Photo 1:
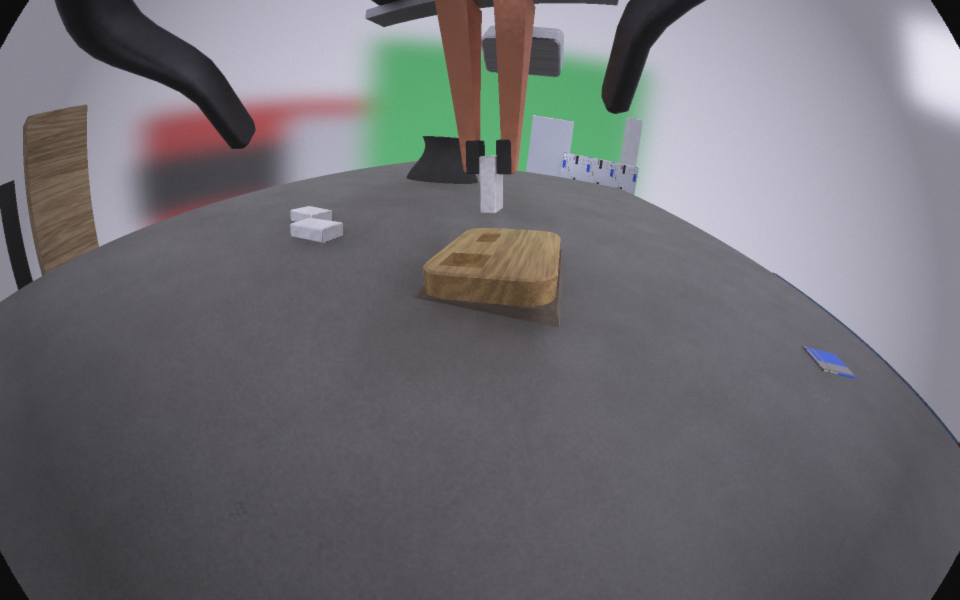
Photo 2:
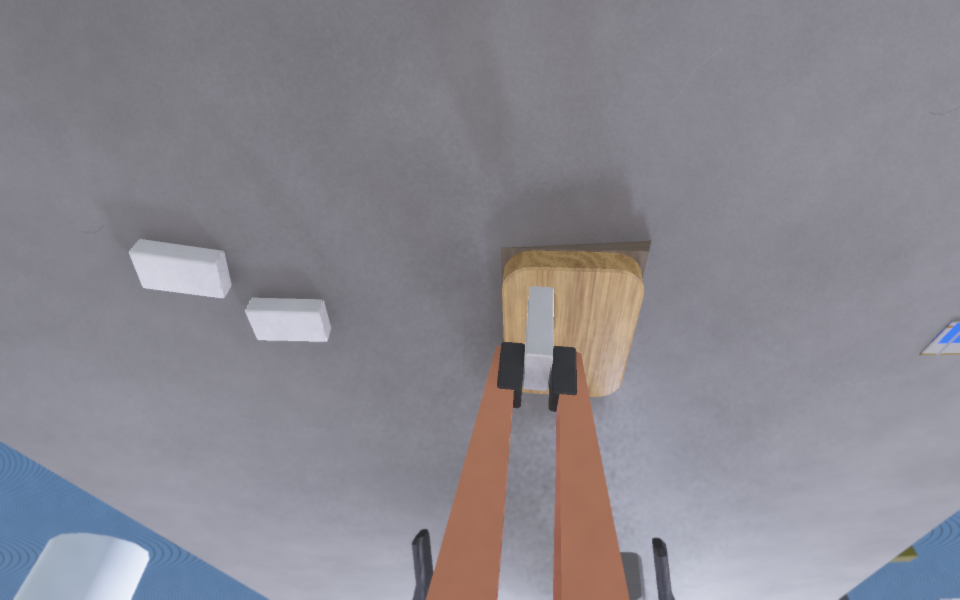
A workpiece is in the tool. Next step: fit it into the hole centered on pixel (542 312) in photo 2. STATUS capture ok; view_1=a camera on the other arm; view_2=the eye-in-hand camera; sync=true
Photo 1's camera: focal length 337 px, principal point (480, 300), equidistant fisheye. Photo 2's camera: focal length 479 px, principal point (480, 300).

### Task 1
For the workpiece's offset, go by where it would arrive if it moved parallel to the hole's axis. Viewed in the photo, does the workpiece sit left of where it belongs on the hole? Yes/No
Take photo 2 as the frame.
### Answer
Yes
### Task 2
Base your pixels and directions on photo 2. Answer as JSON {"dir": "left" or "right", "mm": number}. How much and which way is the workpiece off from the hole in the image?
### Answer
{"dir": "left", "mm": 1}
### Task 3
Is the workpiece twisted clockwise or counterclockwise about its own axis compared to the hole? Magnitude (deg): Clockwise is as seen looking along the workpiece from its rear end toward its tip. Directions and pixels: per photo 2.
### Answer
Clockwise, 2.4 degrees
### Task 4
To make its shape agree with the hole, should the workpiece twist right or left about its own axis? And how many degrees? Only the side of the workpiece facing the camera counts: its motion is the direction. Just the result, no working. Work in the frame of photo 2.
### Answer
Left, 2.4 degrees
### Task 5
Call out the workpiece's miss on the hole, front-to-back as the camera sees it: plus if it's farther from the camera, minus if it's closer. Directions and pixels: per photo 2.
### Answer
-13 mm
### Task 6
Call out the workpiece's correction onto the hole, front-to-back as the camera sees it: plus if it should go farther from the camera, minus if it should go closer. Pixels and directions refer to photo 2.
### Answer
+13 mm
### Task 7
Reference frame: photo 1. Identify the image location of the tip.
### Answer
(492, 210)
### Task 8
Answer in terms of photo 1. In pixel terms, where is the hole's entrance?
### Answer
(487, 236)
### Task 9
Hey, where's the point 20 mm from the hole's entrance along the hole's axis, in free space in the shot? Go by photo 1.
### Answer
(487, 191)
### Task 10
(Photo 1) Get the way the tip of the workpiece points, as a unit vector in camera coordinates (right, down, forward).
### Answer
[0.02, 0.90, 0.43]
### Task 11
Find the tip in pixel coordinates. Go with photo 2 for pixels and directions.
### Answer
(539, 304)
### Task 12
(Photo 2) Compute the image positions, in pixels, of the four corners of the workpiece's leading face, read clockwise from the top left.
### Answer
(530, 286), (552, 287), (548, 321), (527, 320)
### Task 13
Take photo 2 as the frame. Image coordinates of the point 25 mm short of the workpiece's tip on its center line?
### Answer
(537, 372)
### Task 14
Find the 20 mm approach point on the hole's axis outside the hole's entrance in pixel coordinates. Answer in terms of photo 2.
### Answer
(541, 359)
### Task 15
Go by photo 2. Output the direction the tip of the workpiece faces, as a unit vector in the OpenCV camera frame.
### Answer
[0.12, -0.72, 0.69]
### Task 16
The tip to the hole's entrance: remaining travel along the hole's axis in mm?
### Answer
10 mm
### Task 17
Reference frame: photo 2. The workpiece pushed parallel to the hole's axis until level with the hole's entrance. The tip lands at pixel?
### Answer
(540, 282)
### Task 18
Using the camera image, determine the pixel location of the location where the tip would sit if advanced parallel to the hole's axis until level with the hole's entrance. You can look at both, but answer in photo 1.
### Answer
(492, 230)
